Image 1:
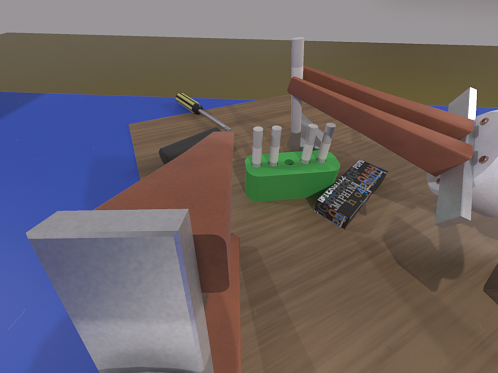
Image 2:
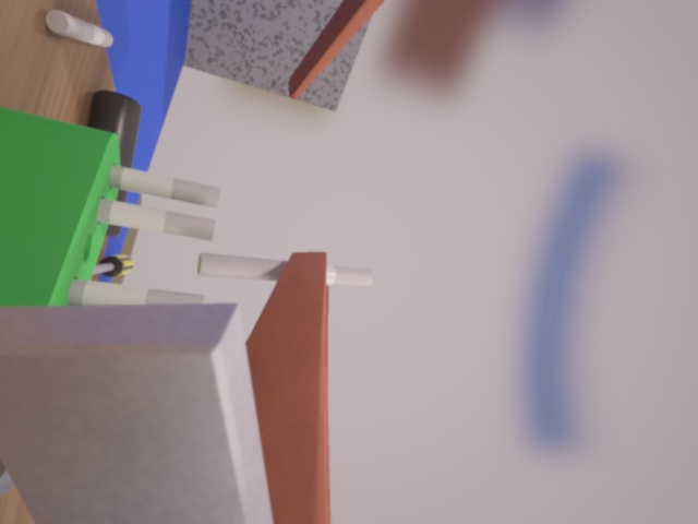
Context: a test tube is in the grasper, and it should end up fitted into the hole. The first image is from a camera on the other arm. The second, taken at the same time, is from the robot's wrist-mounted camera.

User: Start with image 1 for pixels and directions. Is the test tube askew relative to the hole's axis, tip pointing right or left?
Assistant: Right
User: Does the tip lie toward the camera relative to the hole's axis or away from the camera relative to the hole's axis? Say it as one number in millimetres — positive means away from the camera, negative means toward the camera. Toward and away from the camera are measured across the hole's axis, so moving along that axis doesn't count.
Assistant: -1.5
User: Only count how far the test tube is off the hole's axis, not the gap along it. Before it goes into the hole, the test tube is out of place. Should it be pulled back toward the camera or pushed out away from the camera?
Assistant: Pushed out
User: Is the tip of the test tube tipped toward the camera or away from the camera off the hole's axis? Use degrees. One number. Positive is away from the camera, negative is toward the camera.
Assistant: -1
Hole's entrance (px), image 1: [289, 161]
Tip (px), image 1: [295, 131]
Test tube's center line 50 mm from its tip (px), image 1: [297, 68]
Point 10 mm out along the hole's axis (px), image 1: [290, 153]
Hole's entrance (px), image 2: [88, 248]
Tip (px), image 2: [199, 264]
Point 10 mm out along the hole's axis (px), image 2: [122, 253]
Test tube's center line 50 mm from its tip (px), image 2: [327, 274]
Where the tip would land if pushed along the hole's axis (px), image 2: [87, 247]
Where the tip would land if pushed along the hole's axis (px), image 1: [290, 163]
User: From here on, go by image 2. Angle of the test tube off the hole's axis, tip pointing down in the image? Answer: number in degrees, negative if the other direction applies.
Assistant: 4
